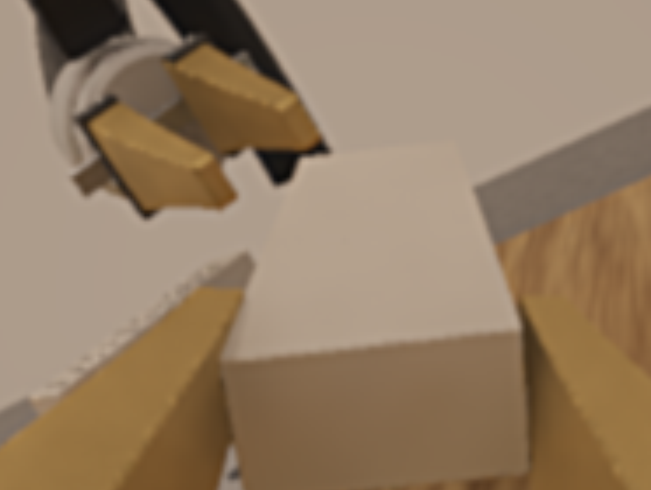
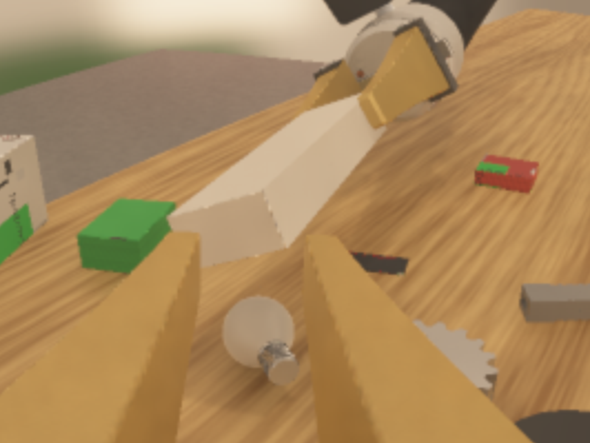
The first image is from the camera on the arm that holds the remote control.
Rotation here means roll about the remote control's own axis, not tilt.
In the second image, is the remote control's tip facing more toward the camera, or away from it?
toward
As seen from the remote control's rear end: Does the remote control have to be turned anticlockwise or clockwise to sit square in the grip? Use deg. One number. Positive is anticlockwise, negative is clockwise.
-8.3
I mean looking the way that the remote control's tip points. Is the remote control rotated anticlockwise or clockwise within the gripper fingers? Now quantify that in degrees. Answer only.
anticlockwise, 8.3°
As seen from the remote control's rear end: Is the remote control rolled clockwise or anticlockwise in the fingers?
anticlockwise
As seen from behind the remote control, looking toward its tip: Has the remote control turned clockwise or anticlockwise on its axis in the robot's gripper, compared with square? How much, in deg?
anticlockwise, 8.3°
